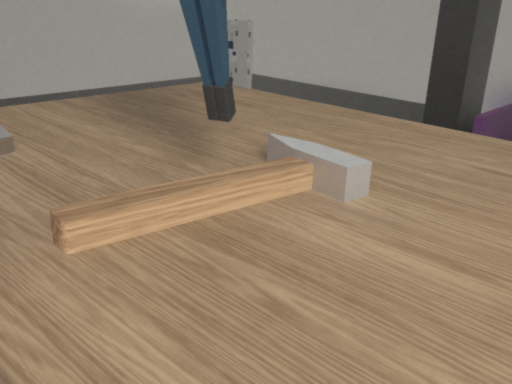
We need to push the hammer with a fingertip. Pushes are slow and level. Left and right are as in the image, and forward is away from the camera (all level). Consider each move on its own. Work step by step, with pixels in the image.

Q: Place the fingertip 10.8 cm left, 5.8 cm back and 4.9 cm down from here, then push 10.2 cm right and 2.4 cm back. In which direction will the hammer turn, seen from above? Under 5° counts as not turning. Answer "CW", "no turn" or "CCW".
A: Center of mass: [306, 169]
Path: [60, 198] to [204, 217]
Looking along the push, its line passes 11.8 cm right of the center of mass.
Pushing on the right turns it counterclockwise.
Answer: CCW

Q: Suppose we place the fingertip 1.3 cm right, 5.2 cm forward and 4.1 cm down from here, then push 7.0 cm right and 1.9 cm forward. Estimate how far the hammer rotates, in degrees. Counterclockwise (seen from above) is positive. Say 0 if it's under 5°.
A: Center of mass: [306, 169]
Path: [239, 148] to [315, 145]
Looking along the push, its line passes 4.4 cm left of the center of mass.
Pushing on the left turns it clockwise.
Answer: -36

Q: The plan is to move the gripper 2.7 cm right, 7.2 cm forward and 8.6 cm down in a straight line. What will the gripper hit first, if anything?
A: Path of the gripper's tip: [222, 115] to [254, 188]
Height above the table: 6.2 cm to -2.4 cm
After 8.1 cm, a finger hits the table at [251, 176].
Answer: The table

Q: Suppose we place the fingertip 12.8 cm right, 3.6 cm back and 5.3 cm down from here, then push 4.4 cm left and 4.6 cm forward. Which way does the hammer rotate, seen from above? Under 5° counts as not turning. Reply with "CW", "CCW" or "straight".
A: Center of mass: [306, 169]
Path: [390, 202] to [324, 180]
Looking along the push, its line passes 0.2 cm right of the center of mass.
That leaves almost no lever to turn it.
Answer: straight

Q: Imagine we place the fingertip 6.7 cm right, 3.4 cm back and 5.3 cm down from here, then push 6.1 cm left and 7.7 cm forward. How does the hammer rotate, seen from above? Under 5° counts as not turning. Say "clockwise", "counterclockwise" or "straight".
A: Center of mass: [306, 169]
Path: [309, 199] to [232, 164]
Looking along the push, its line passes 3.7 cm left of the center of mass.
Pushing on the left turns it clockwise.
Answer: clockwise

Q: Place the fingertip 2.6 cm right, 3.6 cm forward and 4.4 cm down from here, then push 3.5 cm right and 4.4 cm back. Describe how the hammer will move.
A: Center of mass: [306, 169]
Path: [254, 157] to [298, 175]
Looking along the push, its line passes 2.5 cm right of the center of mass.
Pushing on the right turns it counterclockwise.
Answer: It slides, and turns counterclockwise by about 40° (seen from above).
